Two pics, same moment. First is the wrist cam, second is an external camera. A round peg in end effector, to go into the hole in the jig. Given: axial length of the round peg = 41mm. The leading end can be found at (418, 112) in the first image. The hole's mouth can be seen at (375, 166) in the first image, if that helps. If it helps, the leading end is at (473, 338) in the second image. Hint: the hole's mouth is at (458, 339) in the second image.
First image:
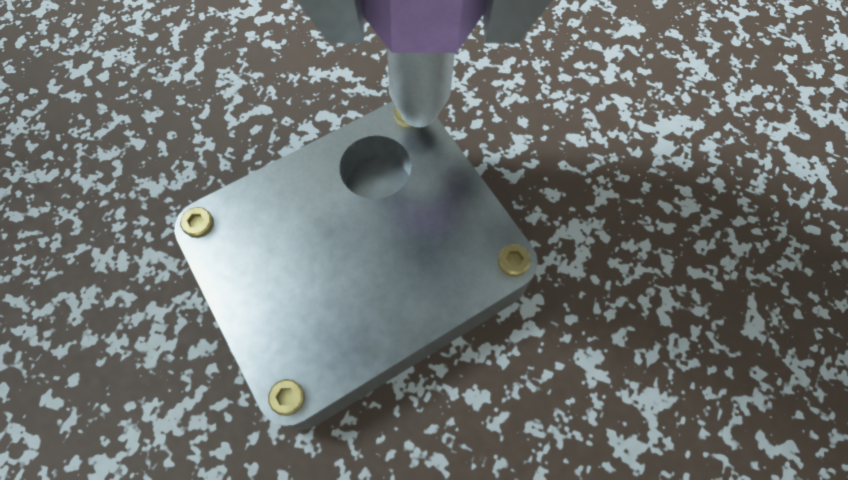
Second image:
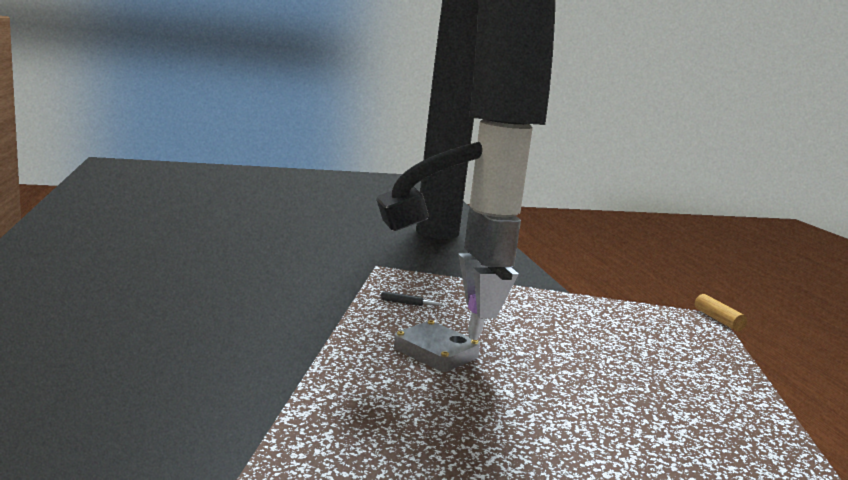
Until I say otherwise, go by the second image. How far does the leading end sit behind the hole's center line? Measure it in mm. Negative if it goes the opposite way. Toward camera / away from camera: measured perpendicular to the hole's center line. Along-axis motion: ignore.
-5.1
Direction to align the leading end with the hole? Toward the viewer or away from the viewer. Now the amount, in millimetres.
5.1 mm away
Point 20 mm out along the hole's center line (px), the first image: (367, 117)
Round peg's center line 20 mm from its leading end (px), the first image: (421, 47)
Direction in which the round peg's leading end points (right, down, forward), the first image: [-0.03, 0.45, 0.89]
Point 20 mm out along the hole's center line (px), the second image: (460, 319)
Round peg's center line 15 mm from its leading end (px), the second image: (476, 323)
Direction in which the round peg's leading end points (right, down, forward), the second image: [-0.20, 0.94, 0.28]
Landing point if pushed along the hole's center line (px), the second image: (472, 343)
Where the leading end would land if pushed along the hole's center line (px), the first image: (419, 126)
